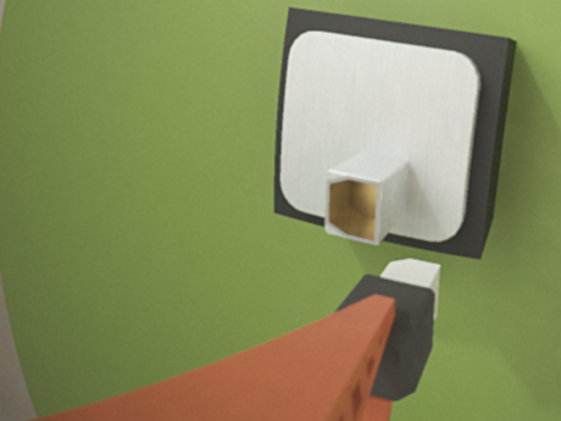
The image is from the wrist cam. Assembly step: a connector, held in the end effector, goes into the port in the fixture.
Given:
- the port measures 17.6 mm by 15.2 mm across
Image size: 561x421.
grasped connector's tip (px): (414, 284)
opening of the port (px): (351, 208)
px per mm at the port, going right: 3.1
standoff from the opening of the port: 4 mm
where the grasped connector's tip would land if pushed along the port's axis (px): (417, 278)
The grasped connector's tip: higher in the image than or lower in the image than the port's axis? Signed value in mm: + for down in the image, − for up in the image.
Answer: 21
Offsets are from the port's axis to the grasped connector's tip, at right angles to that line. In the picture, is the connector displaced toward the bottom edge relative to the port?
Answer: Yes
